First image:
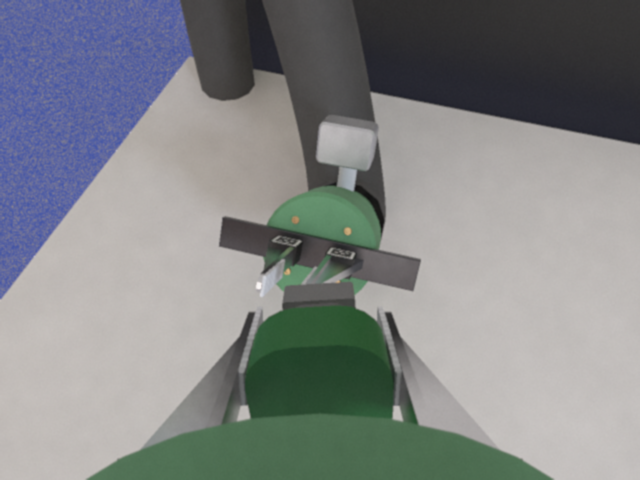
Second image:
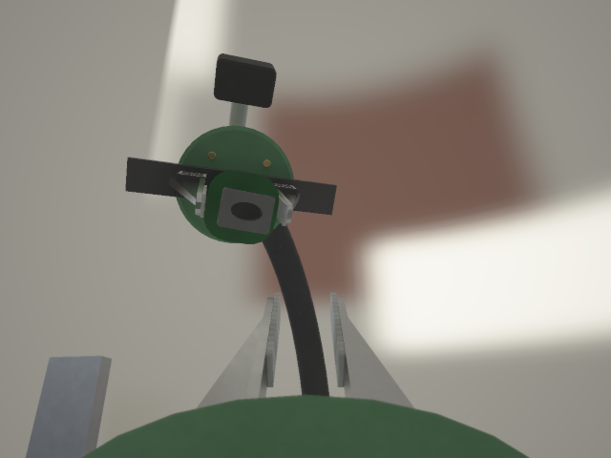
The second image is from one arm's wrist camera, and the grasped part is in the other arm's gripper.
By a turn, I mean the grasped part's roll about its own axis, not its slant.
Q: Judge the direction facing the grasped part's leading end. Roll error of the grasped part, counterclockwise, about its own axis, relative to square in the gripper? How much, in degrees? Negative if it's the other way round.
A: -4
